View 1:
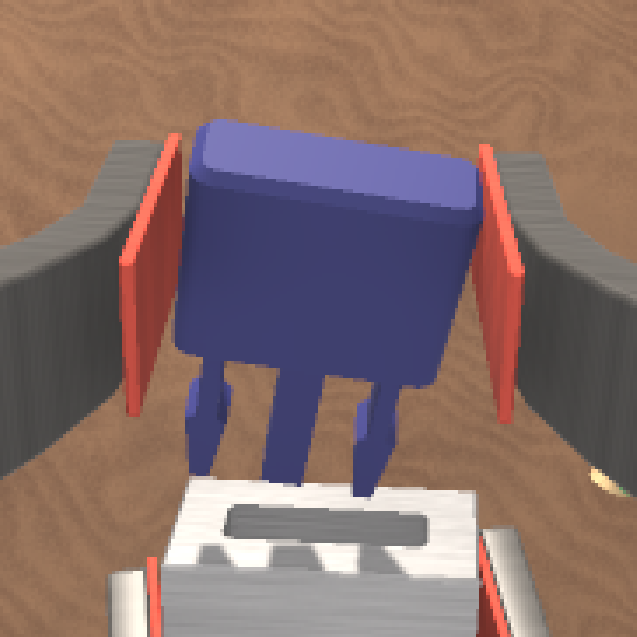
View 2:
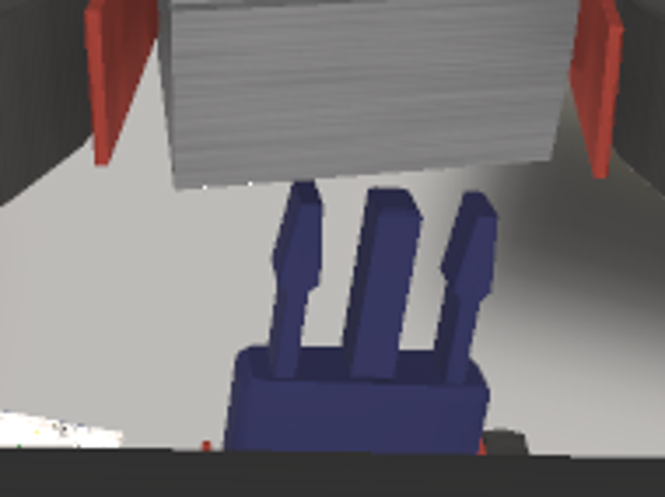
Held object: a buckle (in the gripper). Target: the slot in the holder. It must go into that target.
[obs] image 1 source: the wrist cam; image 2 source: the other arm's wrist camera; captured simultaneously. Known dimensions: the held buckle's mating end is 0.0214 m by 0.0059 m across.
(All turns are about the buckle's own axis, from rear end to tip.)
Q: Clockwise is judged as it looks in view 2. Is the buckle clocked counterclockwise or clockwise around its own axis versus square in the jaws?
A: counterclockwise
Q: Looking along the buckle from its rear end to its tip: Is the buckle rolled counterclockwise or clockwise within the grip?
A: clockwise
